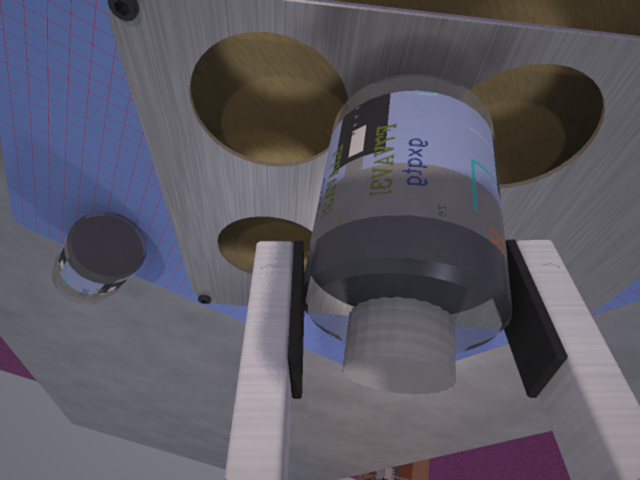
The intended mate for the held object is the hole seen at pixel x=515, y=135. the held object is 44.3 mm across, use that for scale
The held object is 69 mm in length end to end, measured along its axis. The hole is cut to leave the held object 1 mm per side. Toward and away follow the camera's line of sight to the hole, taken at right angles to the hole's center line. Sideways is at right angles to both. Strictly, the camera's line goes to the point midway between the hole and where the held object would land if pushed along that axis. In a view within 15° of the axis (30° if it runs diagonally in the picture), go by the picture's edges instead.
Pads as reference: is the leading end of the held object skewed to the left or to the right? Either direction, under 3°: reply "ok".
Right
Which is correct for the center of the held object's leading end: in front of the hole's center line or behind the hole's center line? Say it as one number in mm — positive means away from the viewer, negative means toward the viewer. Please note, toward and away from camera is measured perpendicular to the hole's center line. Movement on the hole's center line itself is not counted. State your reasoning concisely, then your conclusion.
Leading end at [409, 137], hole at [515, 135]
Gap along the axis ≈ 6.3 mm
Pushed straight in, it lands at [408, 123]
Its miss has a component of 39.1 px toward the viewer
Scale that way ≈ 2.58 px/mm
Offset = 39.1 / 2.58 = 15.2 mm
Answer: -15.2
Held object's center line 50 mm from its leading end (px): [402, 292]
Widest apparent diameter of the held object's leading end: 145 px
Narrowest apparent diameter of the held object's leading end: 108 px
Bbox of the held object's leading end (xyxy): [340, 76, 484, 184]
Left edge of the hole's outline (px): [437, 154]
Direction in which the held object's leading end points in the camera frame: [0.15, -0.82, 0.55]
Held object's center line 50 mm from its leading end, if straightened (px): [424, 290]
